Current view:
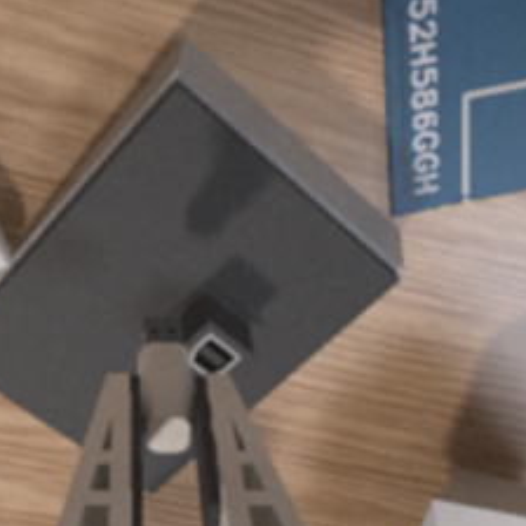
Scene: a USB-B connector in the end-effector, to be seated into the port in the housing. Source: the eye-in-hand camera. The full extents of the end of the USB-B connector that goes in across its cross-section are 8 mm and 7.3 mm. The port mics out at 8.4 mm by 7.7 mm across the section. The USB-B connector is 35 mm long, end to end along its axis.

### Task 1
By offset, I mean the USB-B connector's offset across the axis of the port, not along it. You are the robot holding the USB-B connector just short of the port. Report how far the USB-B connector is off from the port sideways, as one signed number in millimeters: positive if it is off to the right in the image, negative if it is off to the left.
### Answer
-10.7 mm
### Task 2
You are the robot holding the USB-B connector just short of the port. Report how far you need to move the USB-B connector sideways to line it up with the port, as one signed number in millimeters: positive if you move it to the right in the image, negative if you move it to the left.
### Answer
+10.7 mm
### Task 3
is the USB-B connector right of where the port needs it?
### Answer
no
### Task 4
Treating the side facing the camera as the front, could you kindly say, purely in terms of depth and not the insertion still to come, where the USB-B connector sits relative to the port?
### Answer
In front of it
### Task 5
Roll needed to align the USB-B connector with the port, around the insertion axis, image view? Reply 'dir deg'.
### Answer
cw 40
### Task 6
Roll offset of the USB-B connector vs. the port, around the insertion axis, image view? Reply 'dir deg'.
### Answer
ccw 40
